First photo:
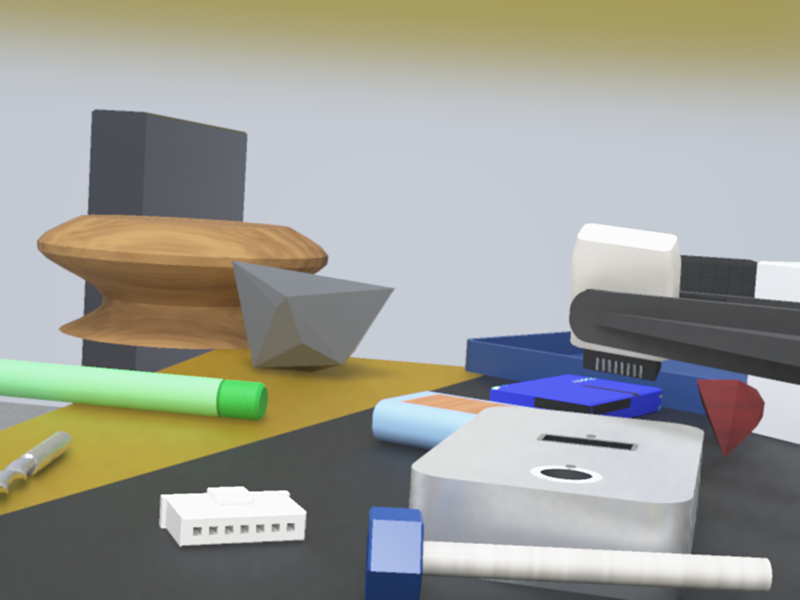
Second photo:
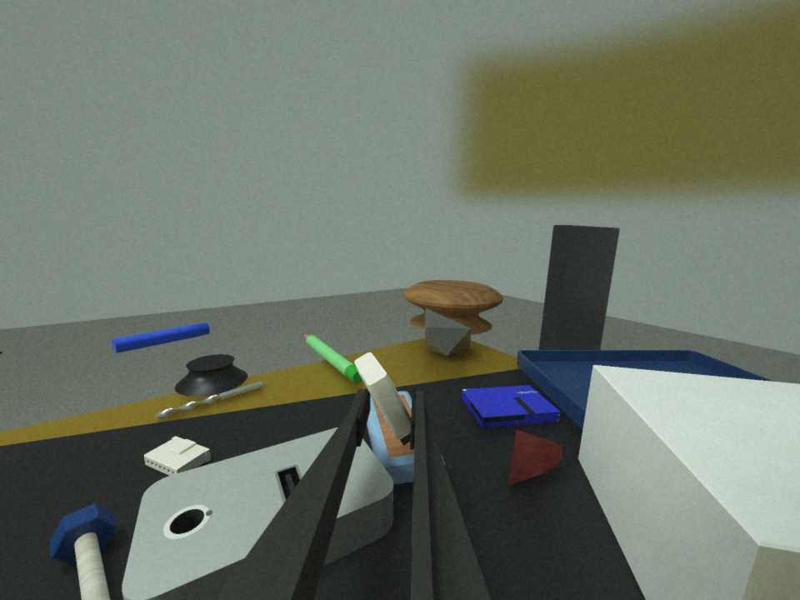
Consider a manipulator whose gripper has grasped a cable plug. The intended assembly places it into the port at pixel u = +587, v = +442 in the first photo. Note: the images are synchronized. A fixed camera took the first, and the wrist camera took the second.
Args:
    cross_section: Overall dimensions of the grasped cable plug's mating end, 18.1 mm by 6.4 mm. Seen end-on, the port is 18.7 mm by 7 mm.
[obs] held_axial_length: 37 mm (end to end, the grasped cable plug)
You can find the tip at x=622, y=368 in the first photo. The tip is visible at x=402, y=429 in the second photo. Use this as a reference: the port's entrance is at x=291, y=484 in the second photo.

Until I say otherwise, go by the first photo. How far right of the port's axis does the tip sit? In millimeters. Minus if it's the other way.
6.5
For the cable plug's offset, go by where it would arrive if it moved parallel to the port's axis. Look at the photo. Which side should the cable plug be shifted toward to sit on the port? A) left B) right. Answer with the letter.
A
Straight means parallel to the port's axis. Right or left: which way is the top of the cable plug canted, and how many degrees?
Left, 2 degrees
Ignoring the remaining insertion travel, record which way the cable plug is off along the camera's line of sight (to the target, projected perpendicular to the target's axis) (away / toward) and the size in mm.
Away, 47.8 mm
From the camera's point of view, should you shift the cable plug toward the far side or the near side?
The near side
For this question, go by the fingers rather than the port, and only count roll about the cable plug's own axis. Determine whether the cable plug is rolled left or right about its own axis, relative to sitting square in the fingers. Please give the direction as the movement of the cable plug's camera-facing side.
Right
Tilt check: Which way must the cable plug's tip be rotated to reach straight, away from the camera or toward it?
The tip must be rotated 26° toward the camera.
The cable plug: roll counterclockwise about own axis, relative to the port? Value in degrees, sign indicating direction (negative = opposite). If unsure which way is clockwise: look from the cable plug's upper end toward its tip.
-8
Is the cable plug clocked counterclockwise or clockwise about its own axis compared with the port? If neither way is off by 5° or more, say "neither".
Clockwise
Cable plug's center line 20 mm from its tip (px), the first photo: x=624, y=298
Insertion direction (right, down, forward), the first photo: [-0.06, 0.99, 0.09]
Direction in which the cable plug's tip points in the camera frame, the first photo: [0.06, 0.86, 0.50]
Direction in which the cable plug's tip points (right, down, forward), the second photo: [0.36, 0.84, 0.41]
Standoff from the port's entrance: 10.1 mm
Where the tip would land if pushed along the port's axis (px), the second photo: x=401, y=448
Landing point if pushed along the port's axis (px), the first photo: x=618, y=409
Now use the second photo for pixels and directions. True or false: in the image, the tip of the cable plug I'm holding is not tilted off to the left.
True
